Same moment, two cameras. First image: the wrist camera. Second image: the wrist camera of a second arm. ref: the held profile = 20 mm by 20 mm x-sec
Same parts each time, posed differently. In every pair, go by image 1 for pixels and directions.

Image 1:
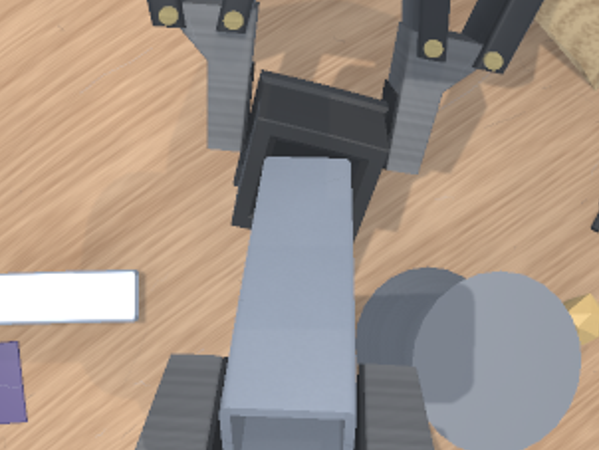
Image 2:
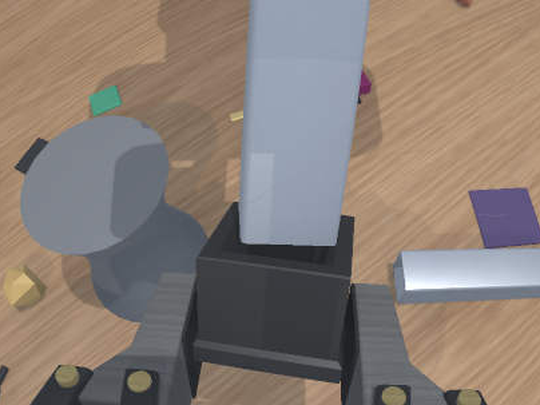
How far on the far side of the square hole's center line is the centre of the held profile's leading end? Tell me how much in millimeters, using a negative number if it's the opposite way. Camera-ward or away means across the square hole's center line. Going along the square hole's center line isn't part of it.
0.0
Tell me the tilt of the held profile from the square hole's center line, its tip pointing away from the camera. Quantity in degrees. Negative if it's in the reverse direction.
1.9
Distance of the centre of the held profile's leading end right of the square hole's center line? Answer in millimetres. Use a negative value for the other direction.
0.0

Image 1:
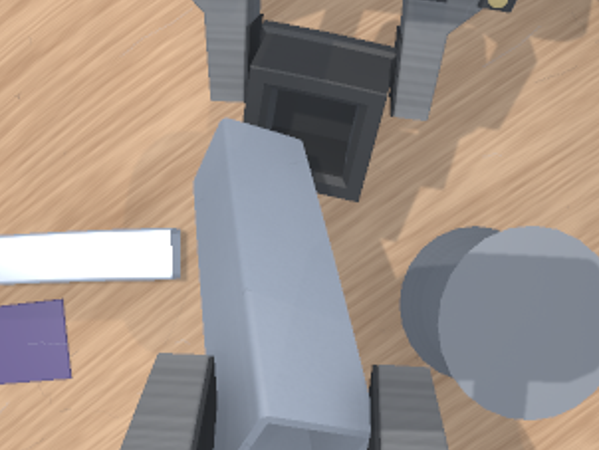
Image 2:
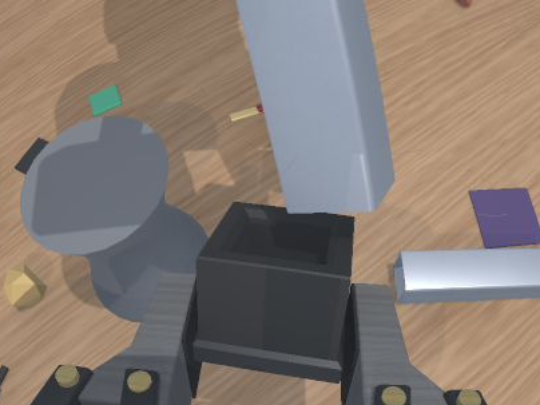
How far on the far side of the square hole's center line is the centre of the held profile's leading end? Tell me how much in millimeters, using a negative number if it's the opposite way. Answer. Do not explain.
6.1
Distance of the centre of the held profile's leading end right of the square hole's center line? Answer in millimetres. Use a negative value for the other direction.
-11.4

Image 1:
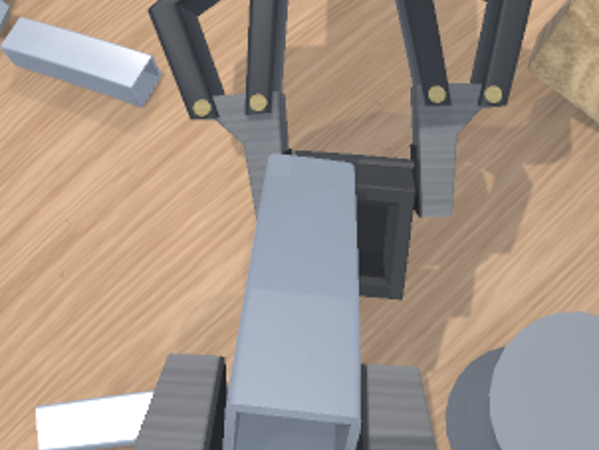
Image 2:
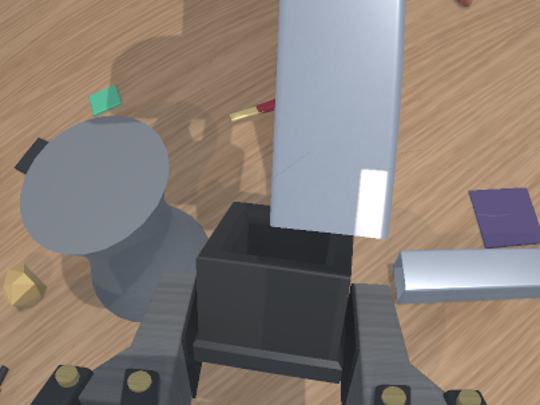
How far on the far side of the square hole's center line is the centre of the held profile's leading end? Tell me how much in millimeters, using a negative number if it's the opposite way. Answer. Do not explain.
-14.8
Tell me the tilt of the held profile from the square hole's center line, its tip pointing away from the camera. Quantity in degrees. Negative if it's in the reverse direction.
-11.8
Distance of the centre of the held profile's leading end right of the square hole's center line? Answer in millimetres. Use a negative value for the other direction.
-12.0

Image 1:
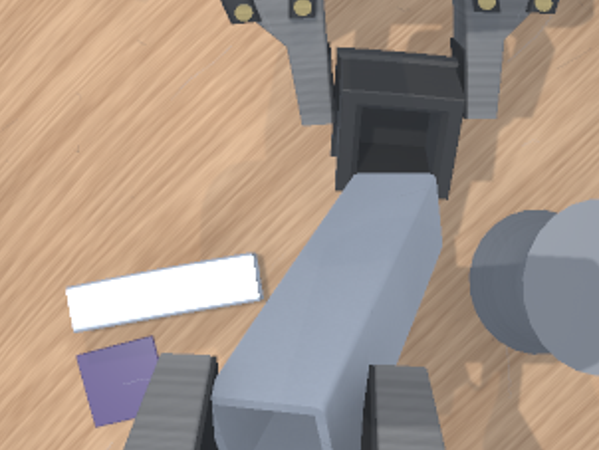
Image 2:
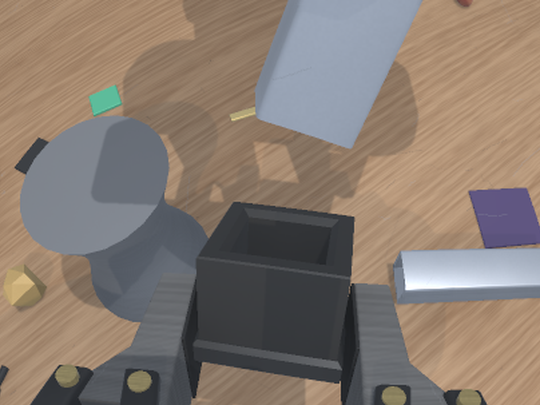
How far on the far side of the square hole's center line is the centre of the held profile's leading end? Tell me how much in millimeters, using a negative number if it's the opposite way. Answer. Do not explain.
2.8
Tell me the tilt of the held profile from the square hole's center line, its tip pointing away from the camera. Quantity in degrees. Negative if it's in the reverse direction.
8.5
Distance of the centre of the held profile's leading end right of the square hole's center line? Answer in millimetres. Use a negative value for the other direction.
-2.0
